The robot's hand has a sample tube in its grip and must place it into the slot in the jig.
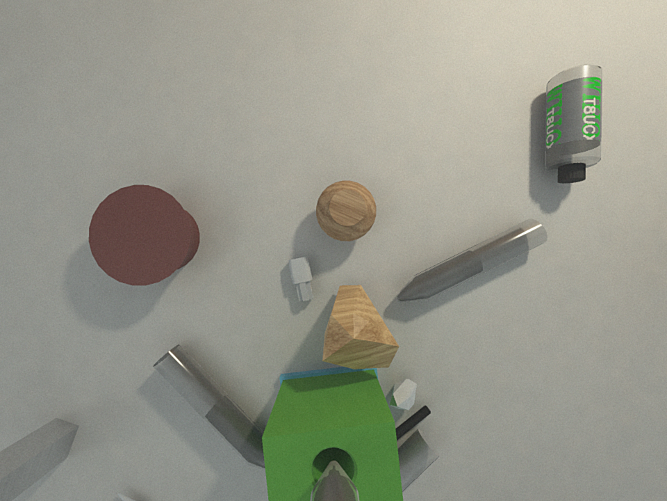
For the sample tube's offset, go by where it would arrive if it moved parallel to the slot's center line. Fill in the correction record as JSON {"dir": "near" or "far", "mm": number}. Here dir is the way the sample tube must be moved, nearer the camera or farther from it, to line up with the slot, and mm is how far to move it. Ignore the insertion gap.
{"dir": "far", "mm": 6.3}
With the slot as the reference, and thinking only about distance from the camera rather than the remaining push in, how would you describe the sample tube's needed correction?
Further from the camera
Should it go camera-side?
No.
